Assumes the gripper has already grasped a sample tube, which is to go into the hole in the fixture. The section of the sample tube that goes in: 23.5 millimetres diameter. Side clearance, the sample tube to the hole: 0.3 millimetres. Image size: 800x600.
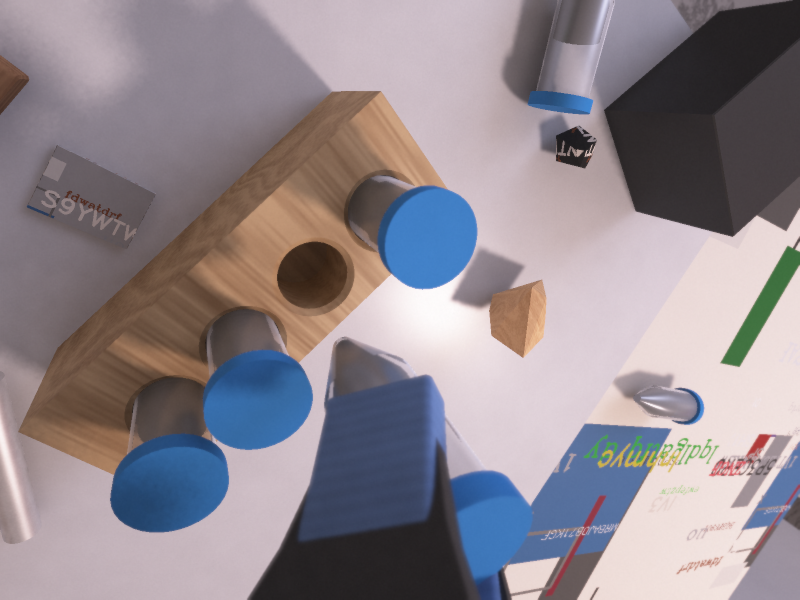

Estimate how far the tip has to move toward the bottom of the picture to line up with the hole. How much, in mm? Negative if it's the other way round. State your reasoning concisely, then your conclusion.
Tip at [342, 345], hole at [314, 278]
Gap along the axis ≈ 34.5 mm
Pushed straight in, it lands at [312, 298]
Its miss has a component of 20.4 px toward the bottom of the picture
Scale that way ≈ 2.74 px/mm
Offset = 20.4 / 2.74 = 7.4 mm
So: -7.4

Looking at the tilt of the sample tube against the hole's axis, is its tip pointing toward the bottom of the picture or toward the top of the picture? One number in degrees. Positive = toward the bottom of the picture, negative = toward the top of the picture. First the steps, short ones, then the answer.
Tip at [342, 345]
10 mm back along its center line: [355, 366]
If it were straight, that would be at [354, 363]
The difference has a component of 3.9 px toward the bottom of the picture
At about 3.28 px/mm, that's 3.9 / 3.28 = 1.2 mm
Its tail end leans asin(1.2 / 10) = 7° that way, so its tip points toward the top of the picture
So: -7

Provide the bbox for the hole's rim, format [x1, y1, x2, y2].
[278, 243, 348, 310]

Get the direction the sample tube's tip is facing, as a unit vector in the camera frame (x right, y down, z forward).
[-0.42, -0.48, 0.77]

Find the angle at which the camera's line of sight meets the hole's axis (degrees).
24°
